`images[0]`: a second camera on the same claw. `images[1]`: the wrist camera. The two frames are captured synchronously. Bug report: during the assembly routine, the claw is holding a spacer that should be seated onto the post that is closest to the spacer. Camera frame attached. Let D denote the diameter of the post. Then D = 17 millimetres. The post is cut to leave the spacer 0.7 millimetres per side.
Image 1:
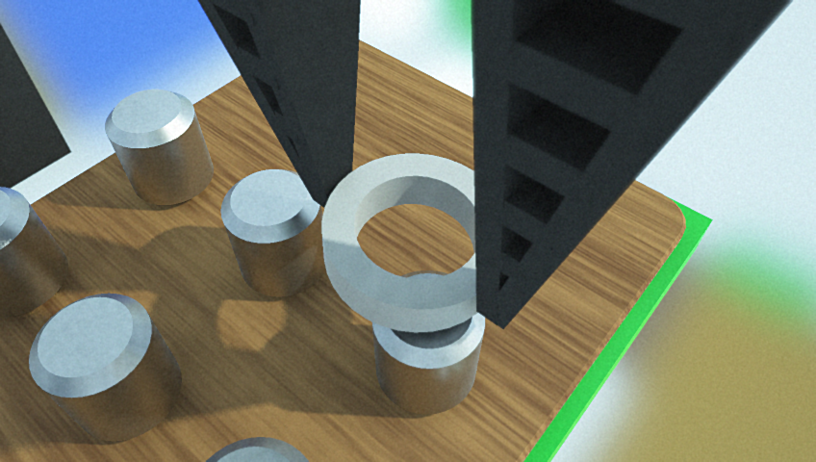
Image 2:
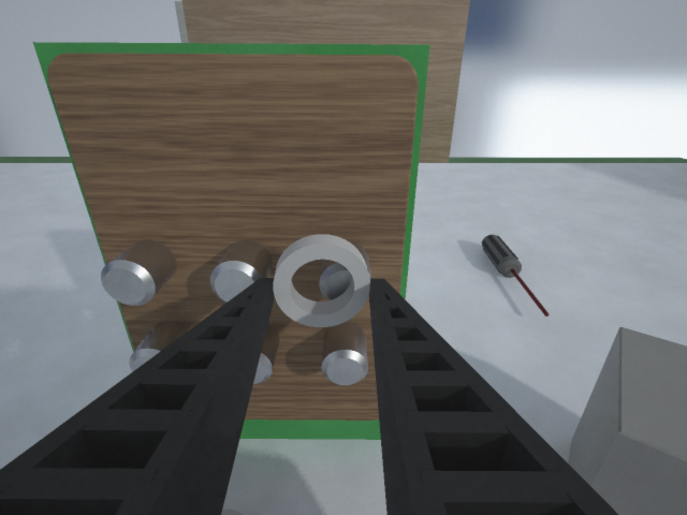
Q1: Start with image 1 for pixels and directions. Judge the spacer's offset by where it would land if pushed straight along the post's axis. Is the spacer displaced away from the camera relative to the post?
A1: Yes
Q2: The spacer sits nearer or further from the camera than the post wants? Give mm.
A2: Further, 8.9 mm.
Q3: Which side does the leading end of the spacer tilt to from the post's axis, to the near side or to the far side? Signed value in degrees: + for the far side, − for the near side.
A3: 3
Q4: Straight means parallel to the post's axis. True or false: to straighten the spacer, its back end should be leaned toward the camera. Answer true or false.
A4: false
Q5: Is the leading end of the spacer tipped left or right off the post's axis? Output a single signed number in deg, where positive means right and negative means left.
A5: -4
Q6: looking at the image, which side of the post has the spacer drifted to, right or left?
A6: left
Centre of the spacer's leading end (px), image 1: [414, 251]
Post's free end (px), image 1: [428, 309]
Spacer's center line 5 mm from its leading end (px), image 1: [417, 232]
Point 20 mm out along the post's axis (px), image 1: [433, 222]
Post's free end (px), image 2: [345, 288]
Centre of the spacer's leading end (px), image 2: [321, 276]
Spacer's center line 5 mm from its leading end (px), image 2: [322, 284]
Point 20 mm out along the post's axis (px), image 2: [345, 327]
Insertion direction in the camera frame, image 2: [0.00, -0.44, 0.90]
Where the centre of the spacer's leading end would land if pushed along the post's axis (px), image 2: [322, 272]
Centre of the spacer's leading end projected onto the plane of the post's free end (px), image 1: [414, 260]
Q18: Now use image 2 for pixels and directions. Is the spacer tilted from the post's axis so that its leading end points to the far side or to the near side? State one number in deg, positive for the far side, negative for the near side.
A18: 0
